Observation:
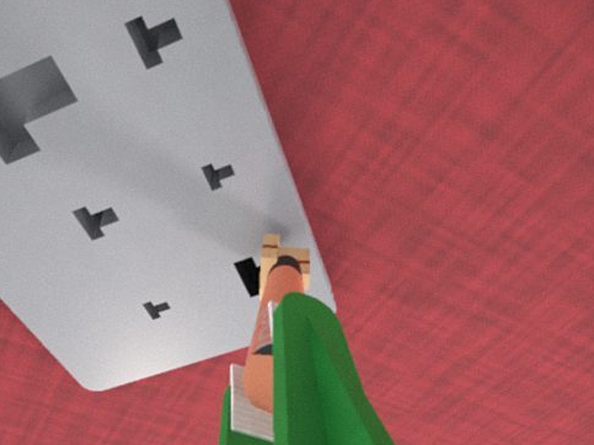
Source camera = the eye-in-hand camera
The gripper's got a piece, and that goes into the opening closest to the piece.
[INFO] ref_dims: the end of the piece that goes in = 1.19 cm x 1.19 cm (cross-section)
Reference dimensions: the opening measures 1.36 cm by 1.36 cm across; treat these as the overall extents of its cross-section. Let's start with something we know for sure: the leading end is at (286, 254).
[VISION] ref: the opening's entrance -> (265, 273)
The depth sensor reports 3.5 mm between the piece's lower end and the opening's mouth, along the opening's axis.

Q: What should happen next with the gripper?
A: Tilt the piece's rear end 7 degrees to the right and 10 degrees further from the camera, pivoting on its leading end. Twist it 22 degrees anticlockwise, as seen from its rear end. Shift the piece 6.4 mm to the left and 8.0 mm further from the camera. Then slide it straight in.
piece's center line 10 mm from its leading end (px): (285, 273)
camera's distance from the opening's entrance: 15.9 cm
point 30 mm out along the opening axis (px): (275, 352)
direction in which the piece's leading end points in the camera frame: [0.10, -0.59, 0.80]
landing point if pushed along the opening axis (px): (284, 246)
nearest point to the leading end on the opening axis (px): (266, 281)
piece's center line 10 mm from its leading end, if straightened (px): (290, 278)
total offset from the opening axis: 10.2 mm
